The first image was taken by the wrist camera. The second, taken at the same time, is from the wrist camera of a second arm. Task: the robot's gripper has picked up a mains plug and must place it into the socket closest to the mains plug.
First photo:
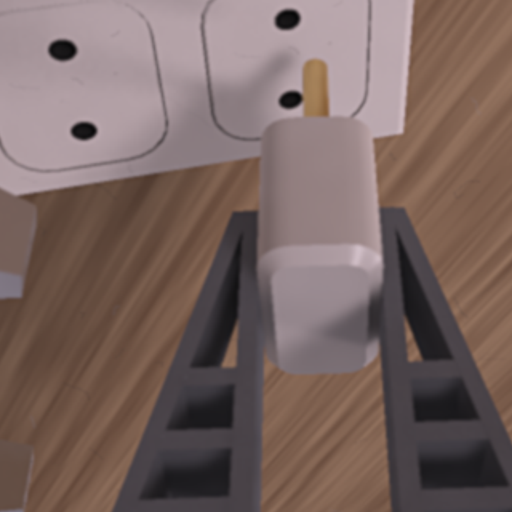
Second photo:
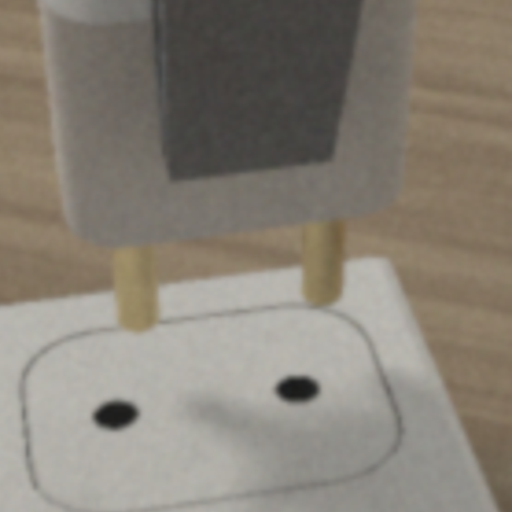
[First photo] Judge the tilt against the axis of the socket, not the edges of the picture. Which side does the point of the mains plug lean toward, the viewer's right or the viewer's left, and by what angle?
The viewer's right, 11.1°
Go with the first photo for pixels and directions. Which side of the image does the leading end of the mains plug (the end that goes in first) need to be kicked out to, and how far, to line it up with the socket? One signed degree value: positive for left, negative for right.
11.1°
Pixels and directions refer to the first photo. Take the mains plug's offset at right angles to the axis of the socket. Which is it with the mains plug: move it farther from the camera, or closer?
Move it closer to the camera, 4 mm.
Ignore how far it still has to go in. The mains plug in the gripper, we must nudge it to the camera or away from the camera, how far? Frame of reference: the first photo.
To the camera, 4 mm.
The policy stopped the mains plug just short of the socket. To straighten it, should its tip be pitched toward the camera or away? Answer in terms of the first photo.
Its tip should be pitched toward the camera.
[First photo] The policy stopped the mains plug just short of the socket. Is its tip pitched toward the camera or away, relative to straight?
Its tip is pitched away from the camera.
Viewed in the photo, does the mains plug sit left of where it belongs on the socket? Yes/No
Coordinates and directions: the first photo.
No
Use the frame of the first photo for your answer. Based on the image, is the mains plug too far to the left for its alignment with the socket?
No
